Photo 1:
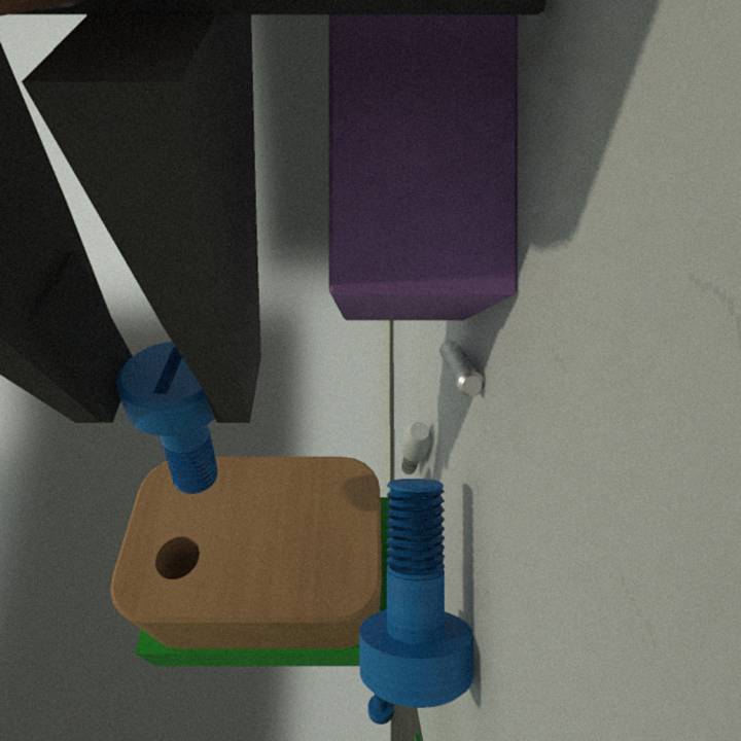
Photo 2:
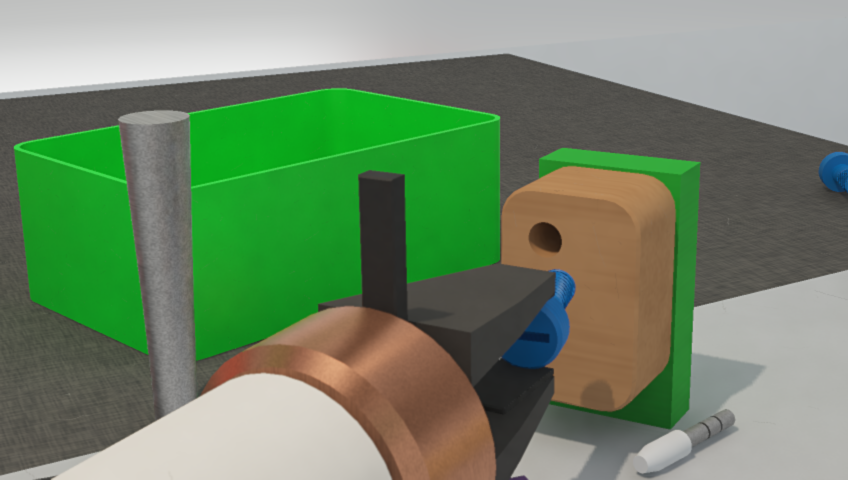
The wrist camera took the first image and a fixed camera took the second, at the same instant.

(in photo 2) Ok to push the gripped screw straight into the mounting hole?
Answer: No. Swing the gripped screw's tail end 10° left and 4° up in the image, pivoting on its tip. Shift the gripped screw 15 mm left and 7 mm up in the image. Then push it straight in.
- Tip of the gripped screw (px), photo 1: (195, 477)
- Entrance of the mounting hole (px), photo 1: (177, 557)
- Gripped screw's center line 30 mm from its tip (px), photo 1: (177, 398)
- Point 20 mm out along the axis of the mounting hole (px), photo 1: (155, 529)
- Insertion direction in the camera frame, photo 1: [0.00, 0.63, 0.78]
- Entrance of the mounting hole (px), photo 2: (545, 239)
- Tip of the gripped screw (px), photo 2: (558, 285)
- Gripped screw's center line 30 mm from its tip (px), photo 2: (532, 323)
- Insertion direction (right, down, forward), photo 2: [0.50, -0.26, 0.83]
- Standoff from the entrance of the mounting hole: 21 mm
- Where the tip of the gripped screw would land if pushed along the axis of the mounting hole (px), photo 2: (584, 267)
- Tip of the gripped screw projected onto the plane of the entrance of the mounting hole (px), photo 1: (213, 509)
